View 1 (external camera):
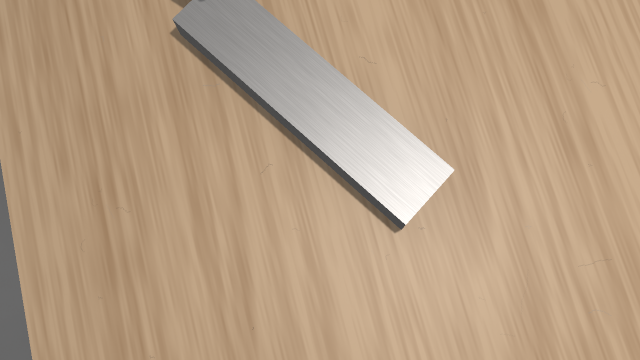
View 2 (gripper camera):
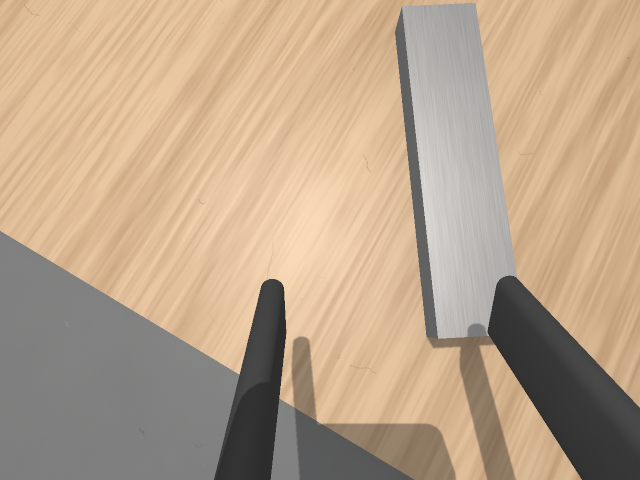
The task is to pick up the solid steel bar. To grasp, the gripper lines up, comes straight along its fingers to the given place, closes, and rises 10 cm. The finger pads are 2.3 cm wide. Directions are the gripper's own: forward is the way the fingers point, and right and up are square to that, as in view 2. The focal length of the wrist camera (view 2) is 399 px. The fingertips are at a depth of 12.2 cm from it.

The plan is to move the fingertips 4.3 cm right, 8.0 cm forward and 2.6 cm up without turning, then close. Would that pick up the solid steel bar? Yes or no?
Yes

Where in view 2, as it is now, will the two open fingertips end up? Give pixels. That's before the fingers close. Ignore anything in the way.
(388, 164) and (523, 163)

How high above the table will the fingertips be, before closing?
1.3 cm
